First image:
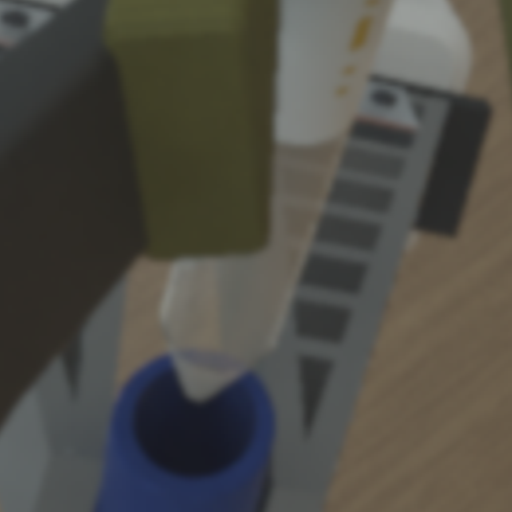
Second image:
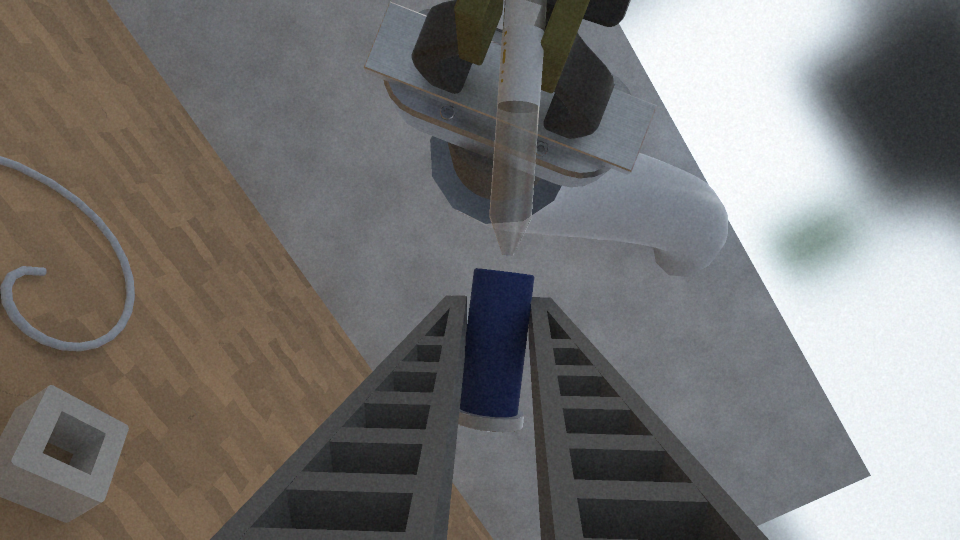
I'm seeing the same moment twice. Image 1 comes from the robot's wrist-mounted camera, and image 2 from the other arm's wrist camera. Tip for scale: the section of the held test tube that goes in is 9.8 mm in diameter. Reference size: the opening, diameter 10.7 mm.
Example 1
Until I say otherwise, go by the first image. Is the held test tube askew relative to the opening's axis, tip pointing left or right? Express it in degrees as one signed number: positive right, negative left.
-3
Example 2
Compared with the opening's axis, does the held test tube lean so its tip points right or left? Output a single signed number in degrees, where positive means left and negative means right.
+3
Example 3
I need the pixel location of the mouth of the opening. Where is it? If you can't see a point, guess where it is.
[195, 418]
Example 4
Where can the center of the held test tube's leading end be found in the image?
[199, 386]
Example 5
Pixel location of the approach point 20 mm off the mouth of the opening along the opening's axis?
[232, 261]
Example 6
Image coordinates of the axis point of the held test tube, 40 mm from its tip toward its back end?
[309, 40]
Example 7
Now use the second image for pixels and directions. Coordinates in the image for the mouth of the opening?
[504, 271]
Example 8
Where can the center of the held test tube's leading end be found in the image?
[507, 255]
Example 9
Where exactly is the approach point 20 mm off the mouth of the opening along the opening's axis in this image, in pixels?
[514, 186]
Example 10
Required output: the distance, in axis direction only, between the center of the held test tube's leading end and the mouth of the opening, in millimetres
3.8 mm
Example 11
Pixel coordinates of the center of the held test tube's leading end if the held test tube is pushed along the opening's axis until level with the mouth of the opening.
[505, 271]
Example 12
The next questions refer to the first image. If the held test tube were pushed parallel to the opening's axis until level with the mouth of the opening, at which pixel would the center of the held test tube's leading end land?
[192, 414]
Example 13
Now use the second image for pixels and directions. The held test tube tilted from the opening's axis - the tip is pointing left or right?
Right
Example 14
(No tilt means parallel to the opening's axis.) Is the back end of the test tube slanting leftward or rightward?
It slants leftward.
